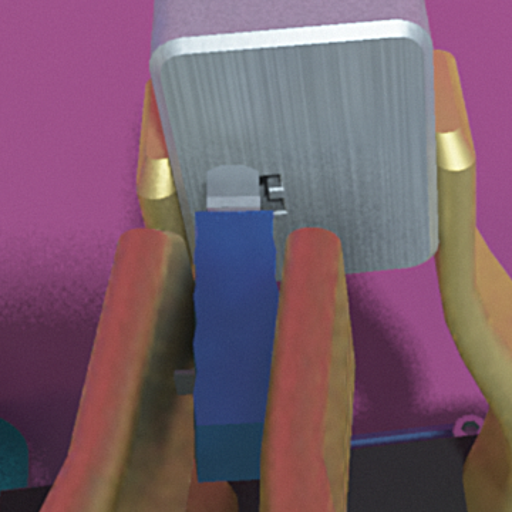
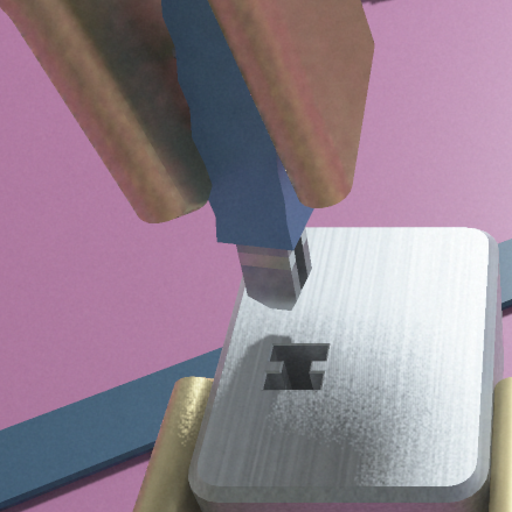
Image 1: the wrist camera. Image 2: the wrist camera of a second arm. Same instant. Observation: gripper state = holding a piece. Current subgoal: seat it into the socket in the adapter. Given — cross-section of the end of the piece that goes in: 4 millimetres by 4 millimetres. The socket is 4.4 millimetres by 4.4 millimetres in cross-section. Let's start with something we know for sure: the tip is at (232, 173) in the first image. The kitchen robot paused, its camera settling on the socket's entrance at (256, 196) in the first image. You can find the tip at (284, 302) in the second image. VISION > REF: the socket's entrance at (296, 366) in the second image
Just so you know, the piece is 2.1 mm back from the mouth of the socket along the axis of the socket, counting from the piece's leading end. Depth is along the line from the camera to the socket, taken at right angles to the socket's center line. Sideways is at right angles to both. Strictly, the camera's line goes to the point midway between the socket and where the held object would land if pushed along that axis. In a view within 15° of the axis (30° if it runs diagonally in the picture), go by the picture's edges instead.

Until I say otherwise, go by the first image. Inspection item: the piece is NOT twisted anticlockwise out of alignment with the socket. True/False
True
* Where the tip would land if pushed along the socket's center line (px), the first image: (232, 155)

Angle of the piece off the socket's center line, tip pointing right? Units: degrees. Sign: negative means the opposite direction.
-1
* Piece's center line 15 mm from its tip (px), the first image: (235, 301)

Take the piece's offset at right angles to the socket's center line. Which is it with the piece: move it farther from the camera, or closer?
Move it farther from the camera, 4.7 mm.

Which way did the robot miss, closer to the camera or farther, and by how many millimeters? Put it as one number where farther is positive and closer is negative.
-4.7 mm

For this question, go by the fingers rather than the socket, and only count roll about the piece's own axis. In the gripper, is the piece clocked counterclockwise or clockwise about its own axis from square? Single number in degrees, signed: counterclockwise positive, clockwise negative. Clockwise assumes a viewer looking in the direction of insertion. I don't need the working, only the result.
-7

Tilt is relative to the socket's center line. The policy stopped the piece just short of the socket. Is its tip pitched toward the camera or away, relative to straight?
Its tip is pitched away from the camera.

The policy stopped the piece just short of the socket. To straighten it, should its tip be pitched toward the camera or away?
Its tip should be pitched toward the camera.
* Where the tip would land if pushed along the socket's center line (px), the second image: (289, 319)
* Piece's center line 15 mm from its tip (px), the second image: (254, 149)
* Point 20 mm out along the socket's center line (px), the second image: (241, 175)
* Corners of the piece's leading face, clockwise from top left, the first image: (221, 164), (243, 164), (243, 181), (221, 181)
